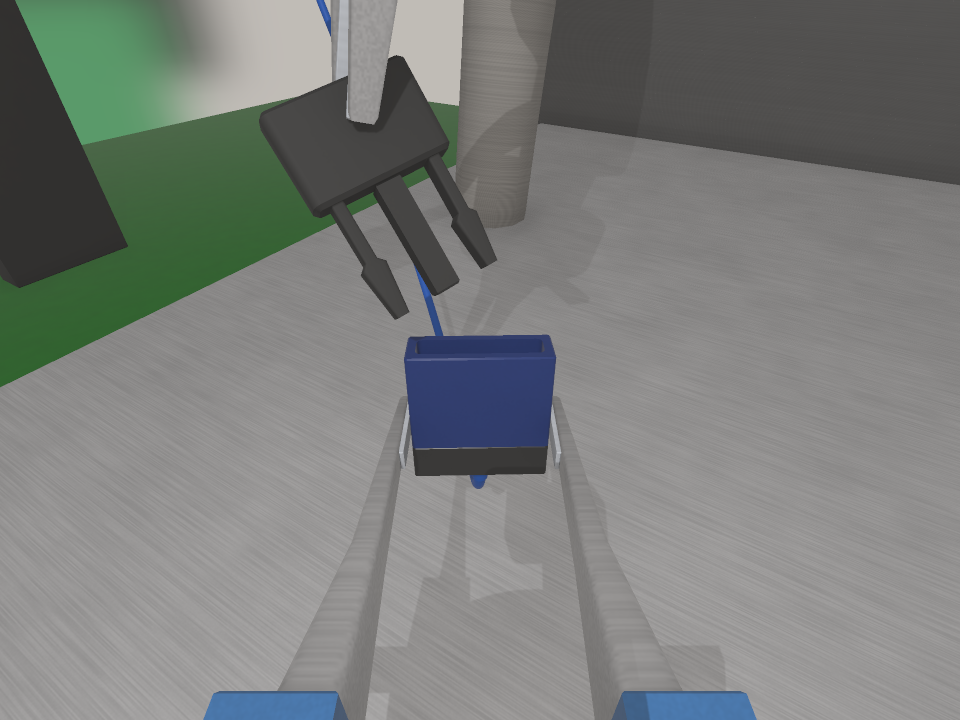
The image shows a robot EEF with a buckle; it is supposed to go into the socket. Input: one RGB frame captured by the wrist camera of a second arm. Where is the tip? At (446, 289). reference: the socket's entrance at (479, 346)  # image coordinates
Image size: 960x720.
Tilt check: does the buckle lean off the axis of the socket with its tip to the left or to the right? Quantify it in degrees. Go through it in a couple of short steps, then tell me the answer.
Tip at (446, 289)
30 mm back along its center line: (379, 172)
If it were straight, that would be at (441, 153)
The difference has a component of 67.5 px to the left
At about 4.69 px/mm, that's 67.5 / 4.69 = 14.4 mm
Its back end leans asin(14.4 / 30) = 29° that way, so its tip points to the right
=> right, 29°
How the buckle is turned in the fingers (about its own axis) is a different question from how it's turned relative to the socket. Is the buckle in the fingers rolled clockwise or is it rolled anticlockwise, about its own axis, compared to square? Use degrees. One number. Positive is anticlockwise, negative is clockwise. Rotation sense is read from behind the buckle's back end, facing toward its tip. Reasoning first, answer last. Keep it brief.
Across its tip, its midline runs from (396, 319) to (494, 261)
Square in the fingers, that would run from (395, 319) to (496, 260)
So it's rolled about 9° anticlockwise
=> +9
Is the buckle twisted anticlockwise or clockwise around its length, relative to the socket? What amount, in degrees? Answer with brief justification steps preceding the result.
Across its tip, its midline runs from (396, 319) to (494, 261)
Matched to the socket, that would run from (397, 318) to (498, 260)
So it's rolled about 26° anticlockwise
=> anticlockwise, 26°
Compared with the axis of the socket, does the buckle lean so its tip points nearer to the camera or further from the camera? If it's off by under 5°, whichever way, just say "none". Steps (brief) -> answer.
If it were straight, the buckle would be seen about 66° from end-on
It's seen about 88° from end-on
Its back end leans 88 - 66 = 22° further from the camera, so its tip points nearer to the camera
=> nearer
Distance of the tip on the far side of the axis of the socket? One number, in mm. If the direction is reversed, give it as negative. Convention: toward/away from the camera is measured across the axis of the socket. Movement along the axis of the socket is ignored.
-0.2
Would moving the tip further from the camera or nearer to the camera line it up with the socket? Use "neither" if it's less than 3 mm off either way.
neither
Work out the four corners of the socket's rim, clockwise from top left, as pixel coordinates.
(416, 340), (541, 338), (545, 352), (414, 354)
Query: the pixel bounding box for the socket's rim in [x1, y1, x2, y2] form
[414, 338, 545, 354]
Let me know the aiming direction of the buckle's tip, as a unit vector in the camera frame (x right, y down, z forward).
[0.49, 0.85, 0.18]
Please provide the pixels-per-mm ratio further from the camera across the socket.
2.0
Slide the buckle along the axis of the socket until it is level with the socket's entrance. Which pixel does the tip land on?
(449, 347)
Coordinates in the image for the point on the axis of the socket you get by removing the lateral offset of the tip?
(479, 288)
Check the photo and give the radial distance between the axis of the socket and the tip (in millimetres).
7.8 mm
